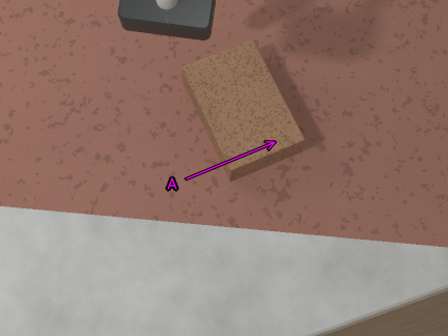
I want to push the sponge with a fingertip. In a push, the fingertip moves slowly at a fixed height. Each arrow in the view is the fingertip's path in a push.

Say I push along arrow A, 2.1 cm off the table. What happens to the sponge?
It slides, and turns counterclockwise by about 35° (seen from above).
